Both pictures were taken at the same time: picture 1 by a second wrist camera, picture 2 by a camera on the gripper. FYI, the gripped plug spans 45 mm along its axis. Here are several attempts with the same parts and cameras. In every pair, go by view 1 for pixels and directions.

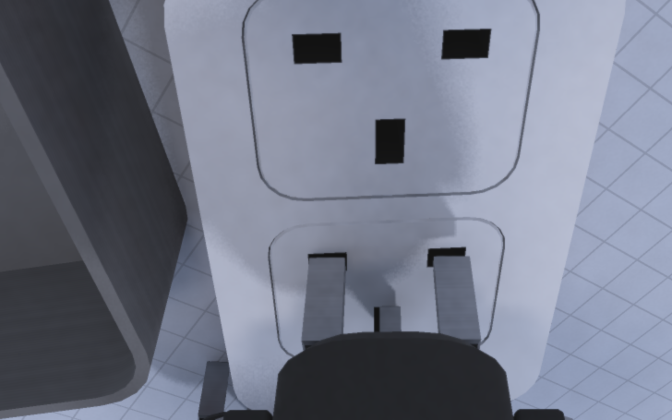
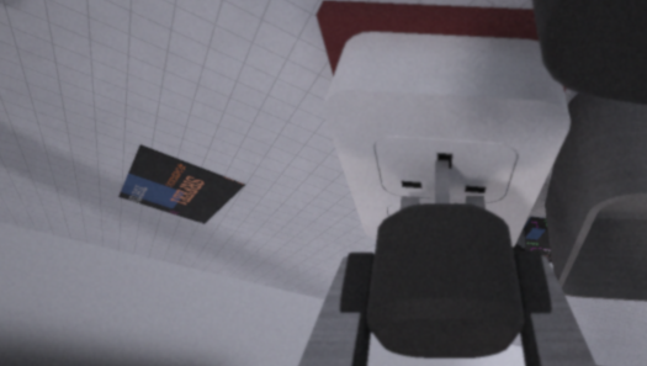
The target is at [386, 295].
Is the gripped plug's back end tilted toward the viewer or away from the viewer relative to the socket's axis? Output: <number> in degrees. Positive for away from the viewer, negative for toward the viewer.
+6.8
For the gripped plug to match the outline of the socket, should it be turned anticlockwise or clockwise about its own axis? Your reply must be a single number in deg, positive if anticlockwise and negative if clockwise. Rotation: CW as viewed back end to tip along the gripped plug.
-2.1
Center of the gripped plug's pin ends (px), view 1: [389, 293]
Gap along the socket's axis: 1.9 mm

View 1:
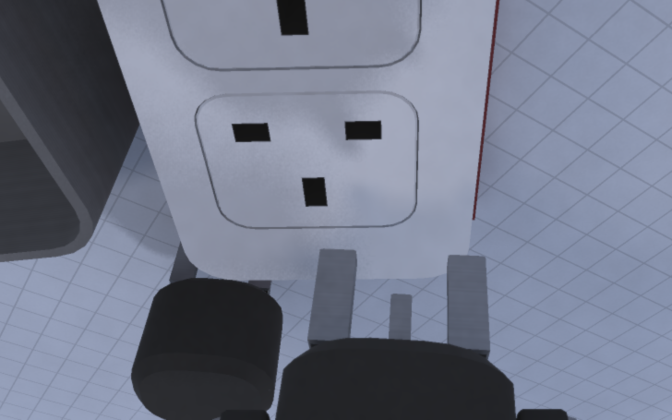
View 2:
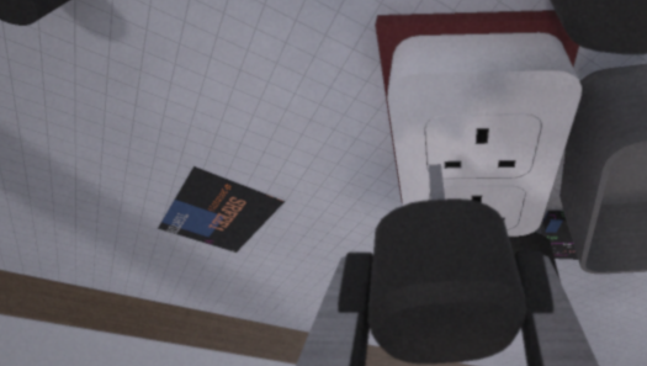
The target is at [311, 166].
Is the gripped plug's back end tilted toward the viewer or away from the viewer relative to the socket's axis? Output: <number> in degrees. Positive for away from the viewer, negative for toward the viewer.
+7.8
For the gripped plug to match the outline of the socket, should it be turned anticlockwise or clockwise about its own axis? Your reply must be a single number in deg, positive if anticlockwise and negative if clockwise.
+0.3
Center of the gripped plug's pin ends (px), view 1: [401, 283]
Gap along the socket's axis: 23.6 mm

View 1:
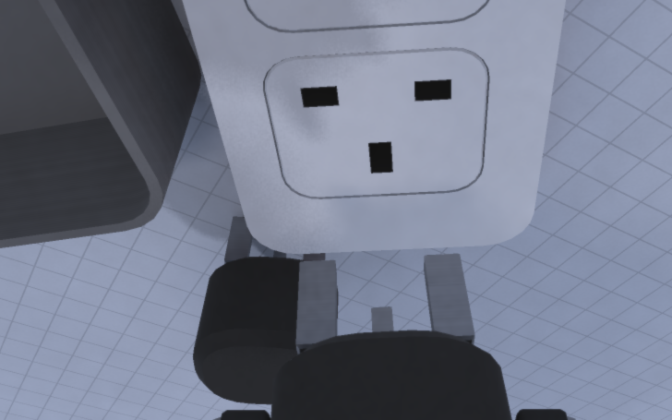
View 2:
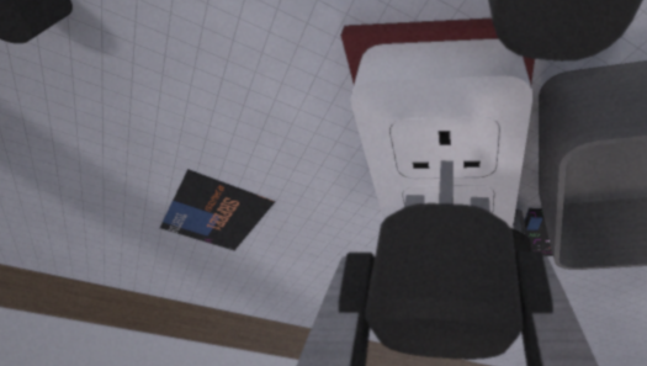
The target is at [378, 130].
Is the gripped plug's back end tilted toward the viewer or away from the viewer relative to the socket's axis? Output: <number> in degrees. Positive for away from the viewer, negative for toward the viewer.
-0.3
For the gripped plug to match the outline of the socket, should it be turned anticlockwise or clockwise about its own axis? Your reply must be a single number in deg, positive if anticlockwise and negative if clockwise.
+1.9
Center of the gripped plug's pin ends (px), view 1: [380, 294]
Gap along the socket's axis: 27.9 mm

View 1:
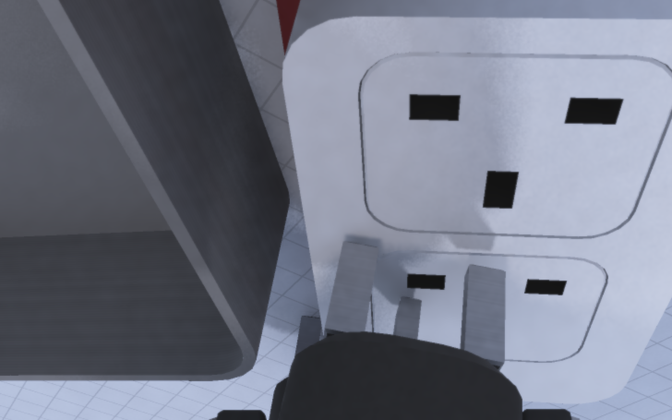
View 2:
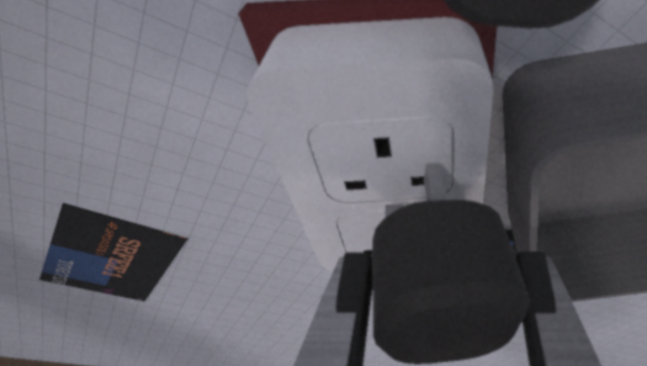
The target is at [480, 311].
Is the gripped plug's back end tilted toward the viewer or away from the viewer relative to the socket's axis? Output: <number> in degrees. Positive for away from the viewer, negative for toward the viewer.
+2.6
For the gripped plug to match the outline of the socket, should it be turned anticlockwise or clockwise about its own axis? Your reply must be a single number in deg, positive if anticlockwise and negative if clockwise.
+7.9
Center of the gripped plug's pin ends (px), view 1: [414, 287]
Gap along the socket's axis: 2.0 mm
